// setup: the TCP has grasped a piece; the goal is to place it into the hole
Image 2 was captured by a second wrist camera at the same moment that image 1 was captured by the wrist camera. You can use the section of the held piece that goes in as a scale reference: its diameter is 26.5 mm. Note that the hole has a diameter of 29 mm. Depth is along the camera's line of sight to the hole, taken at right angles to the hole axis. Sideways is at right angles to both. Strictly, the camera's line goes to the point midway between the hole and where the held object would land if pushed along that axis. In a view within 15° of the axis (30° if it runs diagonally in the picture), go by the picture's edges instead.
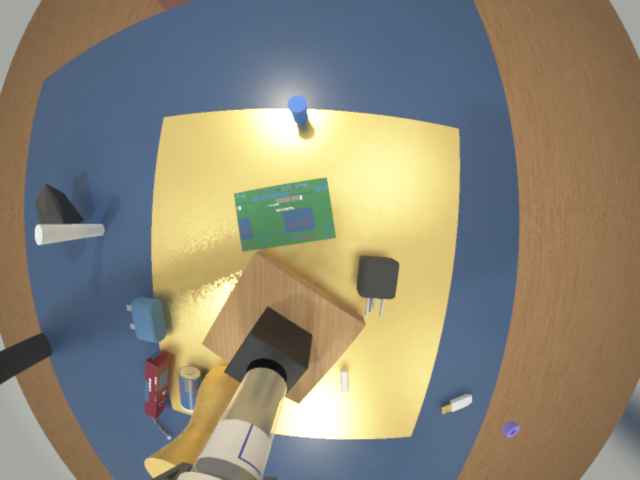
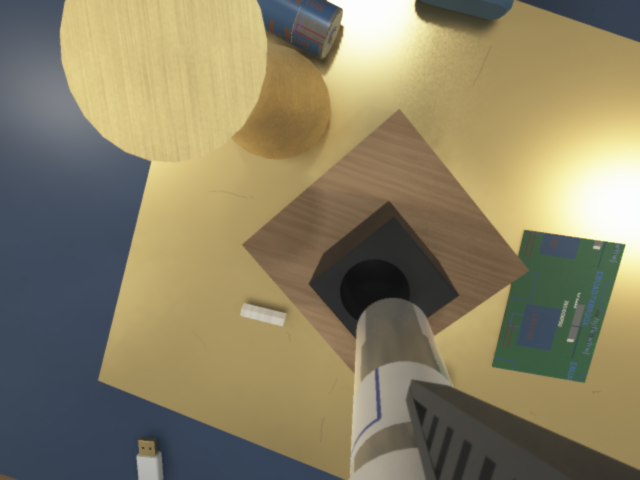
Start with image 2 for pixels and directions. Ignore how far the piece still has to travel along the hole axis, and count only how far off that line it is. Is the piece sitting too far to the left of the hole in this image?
No
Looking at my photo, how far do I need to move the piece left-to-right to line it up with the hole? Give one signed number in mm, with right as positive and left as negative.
-6 mm
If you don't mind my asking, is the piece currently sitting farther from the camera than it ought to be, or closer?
farther
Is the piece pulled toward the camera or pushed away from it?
pushed
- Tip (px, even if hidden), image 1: x=265, y=384
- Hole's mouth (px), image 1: x=266, y=375
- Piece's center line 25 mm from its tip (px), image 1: x=254, y=410
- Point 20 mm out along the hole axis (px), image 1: x=259, y=392
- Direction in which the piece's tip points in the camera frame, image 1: [0.05, -0.06, 1.00]
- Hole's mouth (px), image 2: x=374, y=292
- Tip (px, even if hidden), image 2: x=392, y=331
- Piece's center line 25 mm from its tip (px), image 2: x=398, y=365
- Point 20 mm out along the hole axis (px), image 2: x=374, y=310
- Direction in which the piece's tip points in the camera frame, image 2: [0.10, -0.20, 0.97]
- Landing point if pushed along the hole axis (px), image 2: x=390, y=308
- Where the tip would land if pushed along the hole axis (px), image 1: x=272, y=366
